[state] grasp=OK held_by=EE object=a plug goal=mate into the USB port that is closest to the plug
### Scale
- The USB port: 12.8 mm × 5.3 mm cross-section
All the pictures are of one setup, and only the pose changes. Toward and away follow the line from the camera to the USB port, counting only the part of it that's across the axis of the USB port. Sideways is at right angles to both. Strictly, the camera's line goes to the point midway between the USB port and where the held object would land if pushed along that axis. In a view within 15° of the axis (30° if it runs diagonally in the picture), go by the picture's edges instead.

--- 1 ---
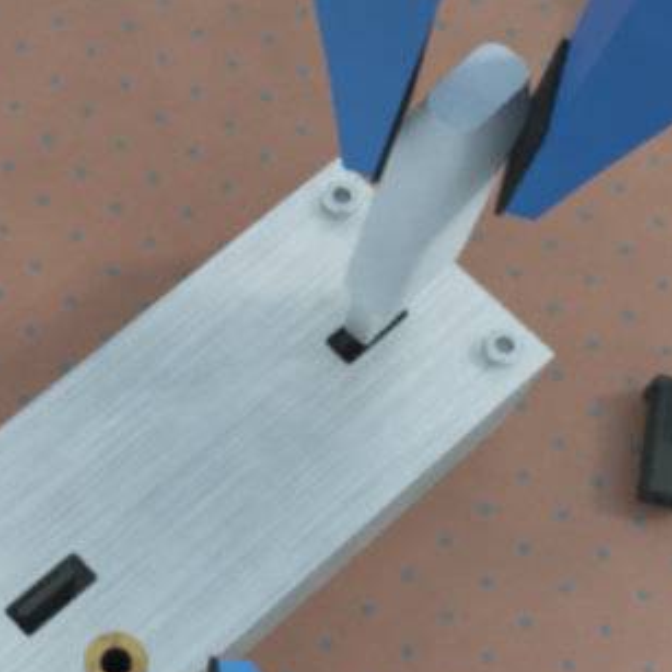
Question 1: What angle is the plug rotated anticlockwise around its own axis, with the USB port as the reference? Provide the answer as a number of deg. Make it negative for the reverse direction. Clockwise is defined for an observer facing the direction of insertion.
+2
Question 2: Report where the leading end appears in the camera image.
(381, 309)

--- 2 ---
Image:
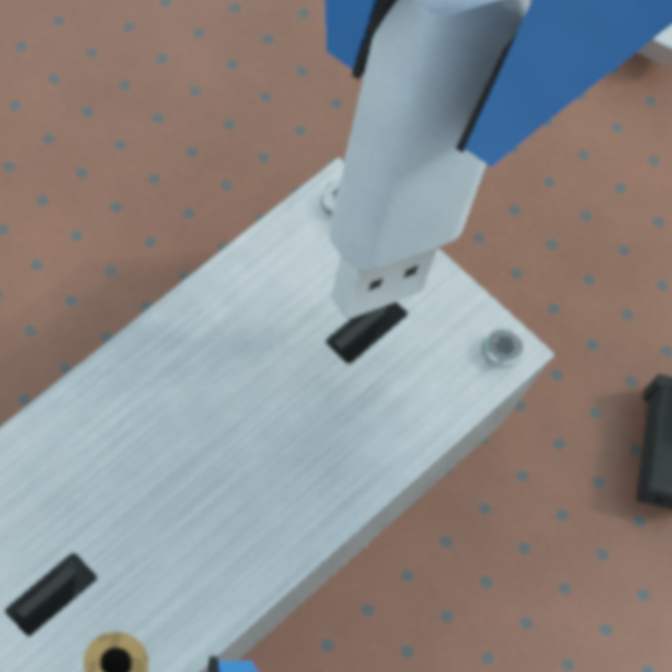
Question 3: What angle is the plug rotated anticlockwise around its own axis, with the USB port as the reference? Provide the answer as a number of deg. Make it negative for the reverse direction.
-19
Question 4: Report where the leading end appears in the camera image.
(376, 294)

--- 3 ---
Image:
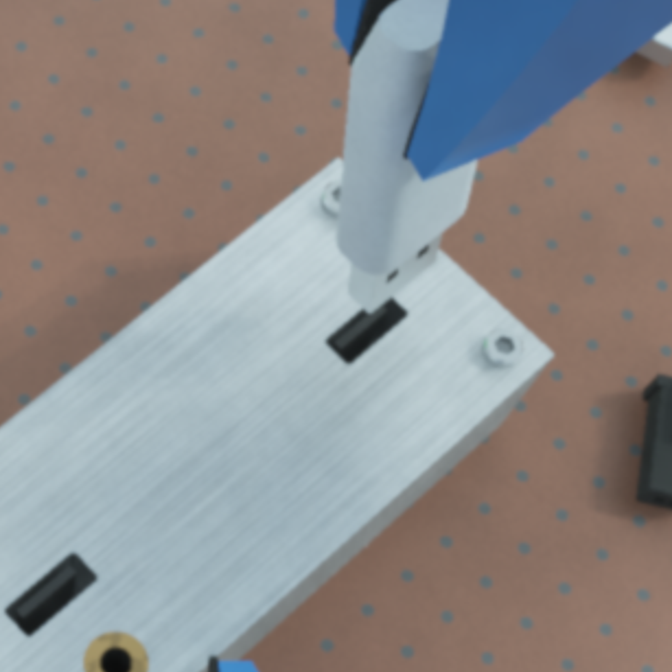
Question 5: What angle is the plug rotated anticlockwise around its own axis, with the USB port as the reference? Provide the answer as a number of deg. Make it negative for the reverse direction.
-4
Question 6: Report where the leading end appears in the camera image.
(391, 277)
